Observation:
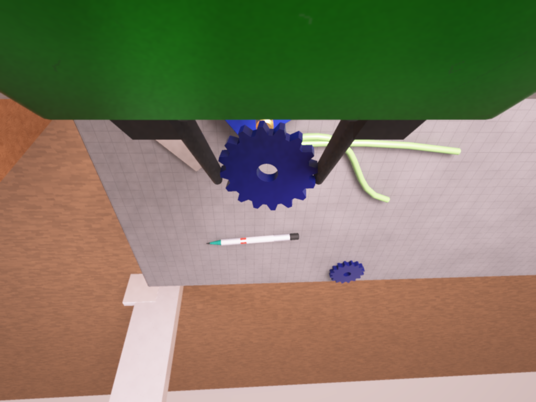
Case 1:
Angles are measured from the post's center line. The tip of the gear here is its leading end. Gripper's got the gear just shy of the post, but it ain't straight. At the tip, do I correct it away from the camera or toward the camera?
Toward
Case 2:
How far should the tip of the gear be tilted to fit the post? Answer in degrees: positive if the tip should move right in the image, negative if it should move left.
-9°
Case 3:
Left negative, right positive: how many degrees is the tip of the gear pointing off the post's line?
9°
